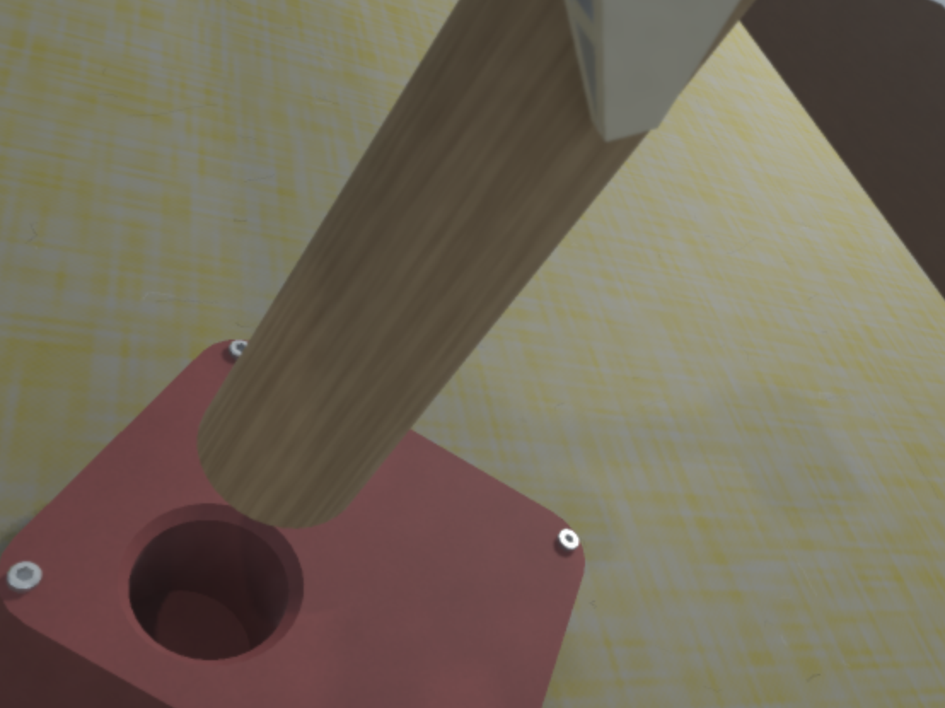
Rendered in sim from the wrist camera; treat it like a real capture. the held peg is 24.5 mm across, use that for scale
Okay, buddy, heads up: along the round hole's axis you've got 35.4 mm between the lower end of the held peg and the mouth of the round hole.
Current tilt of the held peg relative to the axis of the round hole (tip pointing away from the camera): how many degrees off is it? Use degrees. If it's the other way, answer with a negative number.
2

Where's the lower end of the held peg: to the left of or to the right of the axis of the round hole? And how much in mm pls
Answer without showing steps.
right, 0.7 mm

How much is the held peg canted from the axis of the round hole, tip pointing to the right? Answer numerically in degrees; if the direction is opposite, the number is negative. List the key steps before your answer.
Tip at (282, 451)
50 mm back along its center line: (448, 217)
If it were straight, that would be at (412, 190)
The difference has a component of 44.6 px to the right
At about 8.51 px/mm, that's 44.6 / 8.51 = 5.2 mm
Its back end leans asin(5.2 / 50) = 6° that way, so its tip points to the left
Final answer: -6

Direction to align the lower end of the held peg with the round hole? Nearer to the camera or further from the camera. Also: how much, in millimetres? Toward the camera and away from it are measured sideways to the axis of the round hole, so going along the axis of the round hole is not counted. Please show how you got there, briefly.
Tip at (282, 451), round hole at (214, 579)
Gap along the axis ≈ 35.4 mm
Pushed straight in, it lands at (215, 587)
Its miss has a component of 7.3 px nearer to the camera
Scale that way ≈ 5.63 px/mm
Offset = 7.3 / 5.63 = 1.3 mm
Final answer: further, 1.3 mm

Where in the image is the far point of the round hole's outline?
(244, 520)

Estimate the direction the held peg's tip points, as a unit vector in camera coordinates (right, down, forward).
[-0.55, 0.67, 0.51]
